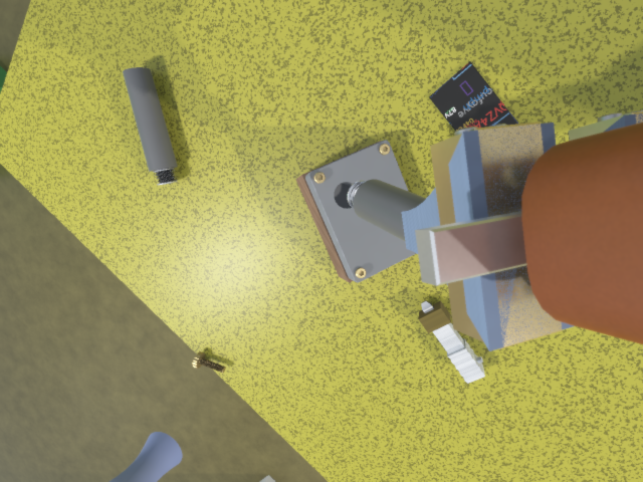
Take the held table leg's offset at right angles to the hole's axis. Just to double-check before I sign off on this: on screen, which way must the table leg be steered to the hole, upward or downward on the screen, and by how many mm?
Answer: Upward, 1 mm
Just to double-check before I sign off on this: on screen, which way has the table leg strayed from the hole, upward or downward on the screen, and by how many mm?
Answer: Downward, 1 mm
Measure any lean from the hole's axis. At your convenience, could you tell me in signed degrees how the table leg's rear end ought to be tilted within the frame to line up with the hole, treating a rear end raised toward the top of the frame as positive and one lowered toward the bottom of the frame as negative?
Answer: +20.4°
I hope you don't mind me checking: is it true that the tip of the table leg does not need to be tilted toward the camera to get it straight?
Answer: Yes
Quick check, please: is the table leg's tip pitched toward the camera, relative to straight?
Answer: Yes
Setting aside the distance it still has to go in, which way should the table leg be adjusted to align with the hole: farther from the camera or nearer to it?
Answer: Farther
